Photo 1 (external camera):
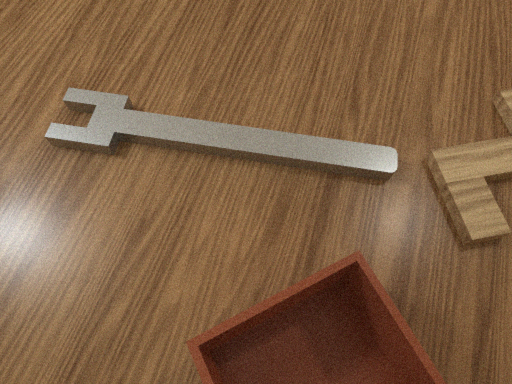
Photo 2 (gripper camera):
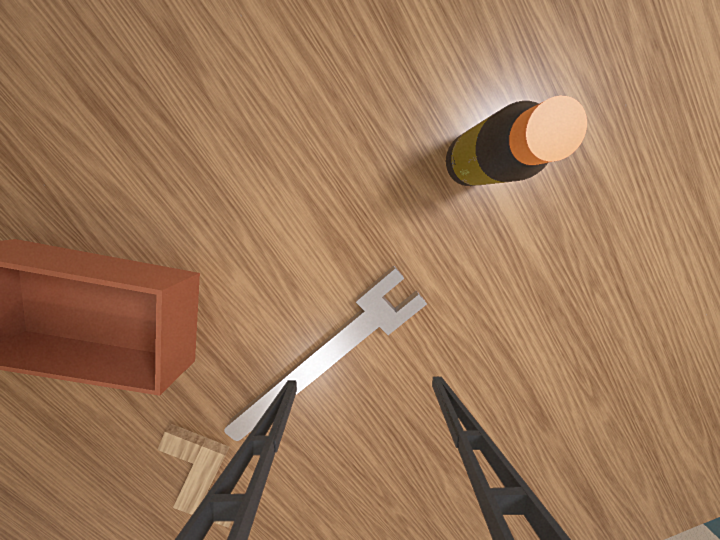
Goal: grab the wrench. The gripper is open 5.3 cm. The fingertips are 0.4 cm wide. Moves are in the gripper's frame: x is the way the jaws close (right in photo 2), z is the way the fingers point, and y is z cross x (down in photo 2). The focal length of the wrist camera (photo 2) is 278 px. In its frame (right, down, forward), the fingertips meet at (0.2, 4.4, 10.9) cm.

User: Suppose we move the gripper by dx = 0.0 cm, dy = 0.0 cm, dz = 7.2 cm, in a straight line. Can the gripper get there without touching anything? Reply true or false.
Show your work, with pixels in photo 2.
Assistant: Path of the gripper's tip: (364, 382) to (362, 310)
Height above the table: 14.8 cm to 7.6 cm
Nothing is in the way.
Answer: true

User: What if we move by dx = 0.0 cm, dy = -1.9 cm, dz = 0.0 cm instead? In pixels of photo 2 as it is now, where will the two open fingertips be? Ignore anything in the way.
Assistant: (292, 340) and (434, 336)

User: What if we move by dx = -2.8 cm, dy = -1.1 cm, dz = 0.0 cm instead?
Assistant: (220, 361) and (358, 357)

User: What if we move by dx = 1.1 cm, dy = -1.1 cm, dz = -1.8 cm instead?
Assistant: (317, 390) and (483, 386)

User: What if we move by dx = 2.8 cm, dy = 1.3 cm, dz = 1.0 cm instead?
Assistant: (369, 393) and (489, 390)
